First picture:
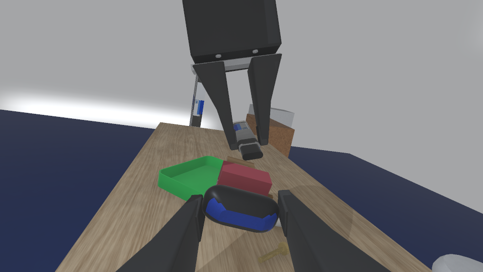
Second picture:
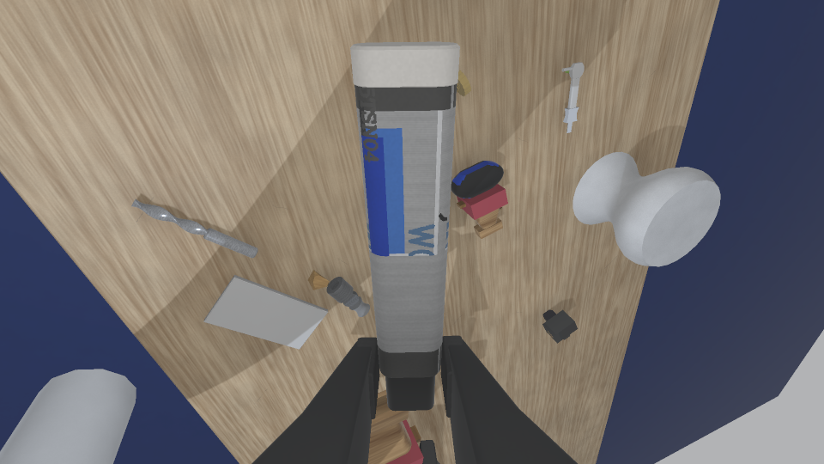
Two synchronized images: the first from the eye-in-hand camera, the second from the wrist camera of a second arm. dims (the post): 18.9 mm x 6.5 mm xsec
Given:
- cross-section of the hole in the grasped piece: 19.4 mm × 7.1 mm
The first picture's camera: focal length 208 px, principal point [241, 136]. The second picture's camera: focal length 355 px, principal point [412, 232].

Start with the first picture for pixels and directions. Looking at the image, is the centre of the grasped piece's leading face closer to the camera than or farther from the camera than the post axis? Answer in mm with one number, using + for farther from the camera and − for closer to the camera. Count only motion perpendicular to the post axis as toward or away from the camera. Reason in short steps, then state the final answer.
The first picture: leading end at [239, 165], post at [252, 156]
The second picture: leading end at [378, 406], post at [410, 402]
Let g be the gap along the axis, d the offset away from the first picture's camera, and s the offset to the right in the first picture
s ≈ -14.0 mm
In the first picture it looks 2.8 mm out along the axis: 0.4 g + 0.91 d + 0.09 s = 2.8
In the second picture it looks 1.1 mm out along the axis: 0.53 g - 0.84 d + 0.14 s = 1.1
Solving: g = 7.6 mm, d = 1.1 mm
Answer: 1.1

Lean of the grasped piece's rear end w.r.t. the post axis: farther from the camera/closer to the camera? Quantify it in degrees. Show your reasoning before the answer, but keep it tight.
If it were straight, the grasped piece would be seen about 25° from end-on
It's seen about 27° from end-on
Its rear end leans 27 - 25 = 2° farther from the camera, so its leading end points closer to the camera
Answer: 2° farther

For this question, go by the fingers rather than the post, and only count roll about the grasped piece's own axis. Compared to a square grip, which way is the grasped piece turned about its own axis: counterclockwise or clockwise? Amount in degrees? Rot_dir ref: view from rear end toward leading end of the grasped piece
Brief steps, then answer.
Across its leading end, its midline runs from [225, 161] to [252, 168]
Square in the fingers, that would run from [225, 166] to [253, 164]
So it's rolled about 20° clockwise
Answer: 20° clockwise

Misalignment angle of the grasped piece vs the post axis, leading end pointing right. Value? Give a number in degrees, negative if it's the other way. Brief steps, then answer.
Leading end at [239, 165]
50 mm back along its center line: [240, 201]
If it were straight, that would be at [246, 197]
The difference has a component of 6.3 px left
At about 1.58 px/mm, that's 6.3 / 1.58 = 4.0 mm
Its rear end leans asin(4.0 / 50) = 5° that way, so its leading end points right
Answer: 5

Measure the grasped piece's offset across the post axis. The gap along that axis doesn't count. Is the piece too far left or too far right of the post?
left

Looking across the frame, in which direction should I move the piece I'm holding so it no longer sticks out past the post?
To the right.

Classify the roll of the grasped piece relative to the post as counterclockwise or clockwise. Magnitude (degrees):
25° clockwise

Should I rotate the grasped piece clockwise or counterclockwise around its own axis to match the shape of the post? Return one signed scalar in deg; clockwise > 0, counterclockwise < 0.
-25
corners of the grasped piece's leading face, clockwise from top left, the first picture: [227, 155], [254, 163], [250, 174], [223, 167]
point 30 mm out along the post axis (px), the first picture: [258, 170]
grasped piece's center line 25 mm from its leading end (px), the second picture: [377, 435]
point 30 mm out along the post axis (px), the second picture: [411, 442]
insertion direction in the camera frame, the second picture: [-0.01, -0.84, -0.54]
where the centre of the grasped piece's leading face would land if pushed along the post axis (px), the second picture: [377, 395]
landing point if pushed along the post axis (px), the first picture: [238, 161]
